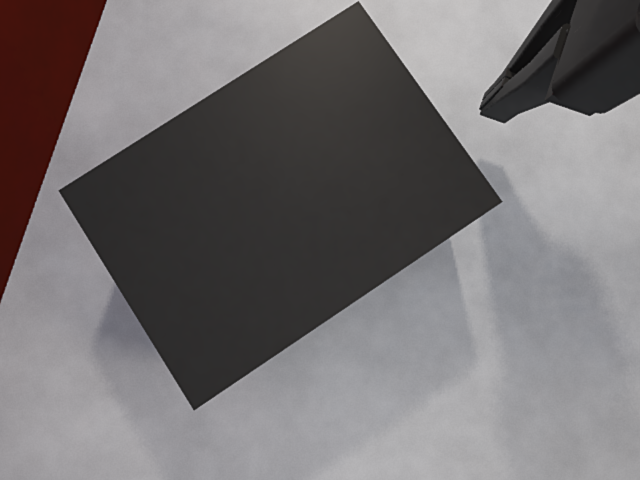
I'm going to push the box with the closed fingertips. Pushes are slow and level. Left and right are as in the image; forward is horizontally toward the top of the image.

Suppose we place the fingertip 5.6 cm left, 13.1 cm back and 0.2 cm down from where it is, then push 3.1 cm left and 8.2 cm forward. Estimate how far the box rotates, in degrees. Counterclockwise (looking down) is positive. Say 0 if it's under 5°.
32
